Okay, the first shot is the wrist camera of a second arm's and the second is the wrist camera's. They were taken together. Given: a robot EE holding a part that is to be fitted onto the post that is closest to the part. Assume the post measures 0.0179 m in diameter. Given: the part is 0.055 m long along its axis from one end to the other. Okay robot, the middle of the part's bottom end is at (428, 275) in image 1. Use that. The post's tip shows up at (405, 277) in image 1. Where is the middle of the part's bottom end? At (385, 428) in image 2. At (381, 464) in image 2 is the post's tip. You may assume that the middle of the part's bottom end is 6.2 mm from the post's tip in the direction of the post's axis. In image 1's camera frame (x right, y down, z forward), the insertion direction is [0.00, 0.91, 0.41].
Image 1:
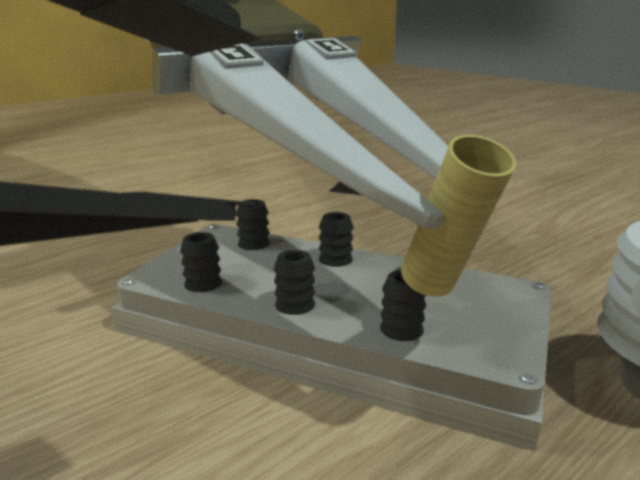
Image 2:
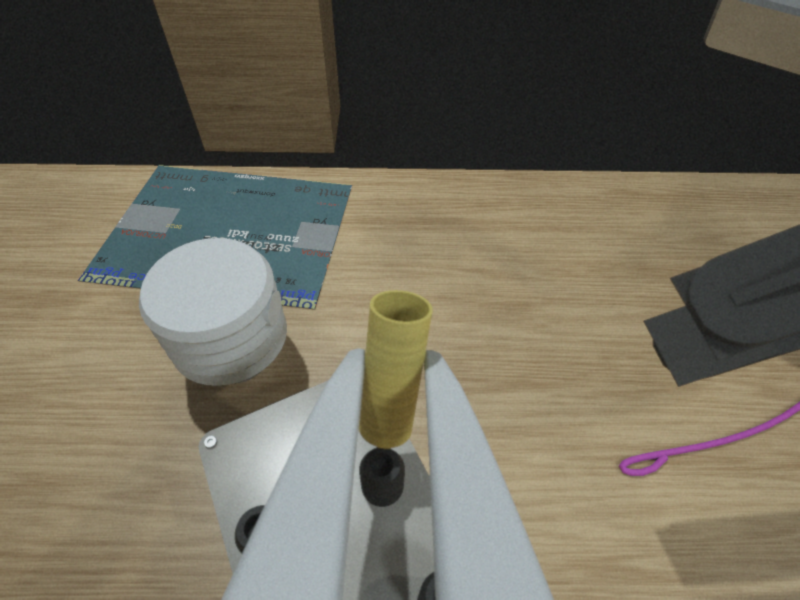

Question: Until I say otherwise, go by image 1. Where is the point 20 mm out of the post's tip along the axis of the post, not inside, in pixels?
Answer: (408, 230)
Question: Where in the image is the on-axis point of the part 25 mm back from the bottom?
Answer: (450, 226)
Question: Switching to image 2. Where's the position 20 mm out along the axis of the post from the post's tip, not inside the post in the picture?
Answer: (381, 444)
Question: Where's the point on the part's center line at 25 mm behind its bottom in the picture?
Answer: (391, 377)
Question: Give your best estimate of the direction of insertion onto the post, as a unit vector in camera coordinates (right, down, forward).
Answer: [-0.02, 0.61, 0.79]
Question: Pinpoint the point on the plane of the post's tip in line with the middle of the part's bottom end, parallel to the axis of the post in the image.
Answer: (385, 434)
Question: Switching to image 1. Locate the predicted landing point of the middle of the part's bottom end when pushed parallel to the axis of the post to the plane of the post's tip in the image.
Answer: (426, 290)
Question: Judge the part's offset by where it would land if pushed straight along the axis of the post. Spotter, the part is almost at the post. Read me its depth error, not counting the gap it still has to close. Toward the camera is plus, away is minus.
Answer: +8 mm
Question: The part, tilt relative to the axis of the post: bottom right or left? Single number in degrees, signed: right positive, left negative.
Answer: -13
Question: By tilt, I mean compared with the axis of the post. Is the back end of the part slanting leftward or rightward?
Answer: It slants rightward.
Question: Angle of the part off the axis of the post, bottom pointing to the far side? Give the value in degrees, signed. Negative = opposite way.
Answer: 18
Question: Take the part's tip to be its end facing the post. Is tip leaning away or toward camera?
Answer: away
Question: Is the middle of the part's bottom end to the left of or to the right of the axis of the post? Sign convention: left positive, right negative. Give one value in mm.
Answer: -8
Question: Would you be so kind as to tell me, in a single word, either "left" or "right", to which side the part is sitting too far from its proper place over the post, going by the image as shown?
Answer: right
